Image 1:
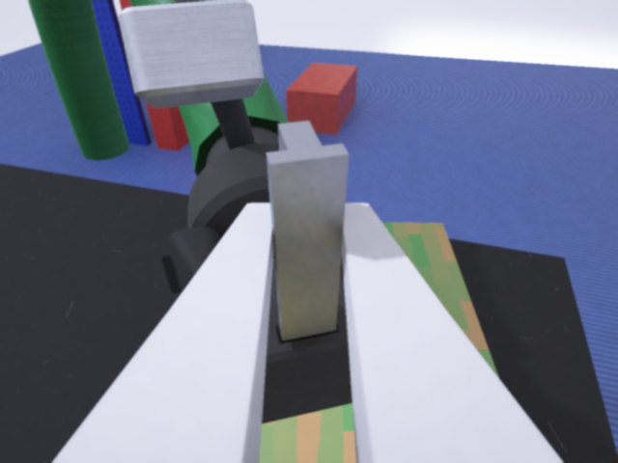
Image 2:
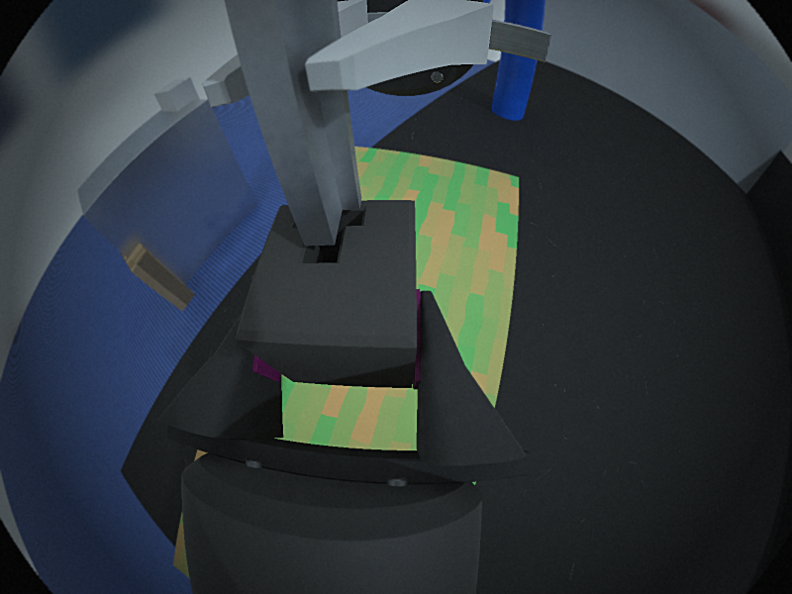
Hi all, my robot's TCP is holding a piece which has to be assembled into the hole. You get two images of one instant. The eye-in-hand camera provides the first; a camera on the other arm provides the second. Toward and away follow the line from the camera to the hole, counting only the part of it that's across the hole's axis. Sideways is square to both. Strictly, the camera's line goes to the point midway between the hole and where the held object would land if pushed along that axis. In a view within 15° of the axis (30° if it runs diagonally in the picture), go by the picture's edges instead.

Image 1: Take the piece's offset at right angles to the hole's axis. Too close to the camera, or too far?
Too close.
